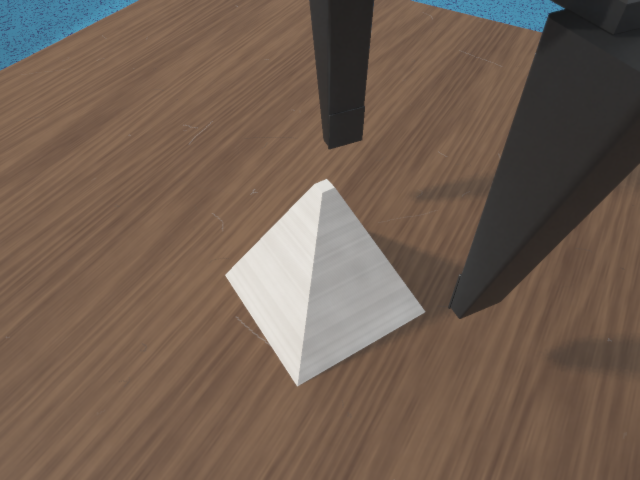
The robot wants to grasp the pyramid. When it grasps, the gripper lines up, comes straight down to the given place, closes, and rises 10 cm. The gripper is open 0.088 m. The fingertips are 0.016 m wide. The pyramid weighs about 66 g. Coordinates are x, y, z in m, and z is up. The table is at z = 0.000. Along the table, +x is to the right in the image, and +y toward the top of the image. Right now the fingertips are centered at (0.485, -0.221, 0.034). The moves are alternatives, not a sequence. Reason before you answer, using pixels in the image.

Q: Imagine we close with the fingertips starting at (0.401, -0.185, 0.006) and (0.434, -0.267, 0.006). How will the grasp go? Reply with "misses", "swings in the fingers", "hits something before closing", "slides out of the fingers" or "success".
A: Open fingertips: (200, 198) and (258, 358)
Their height above the table: 0.006 m
Way in: clear.
The fingers overlap it by 0.009 m from their tips.
They meet a corner or a slope.
That's too steep for friction to hold.
Answer: slides out of the fingers

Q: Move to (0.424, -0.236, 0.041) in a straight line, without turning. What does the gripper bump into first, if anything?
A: Path of the gripper's tip: (398, 211) to (228, 228)
Height above the table: 0.034 m to 0.041 m
Nothing is in the way.
Answer: Nothing
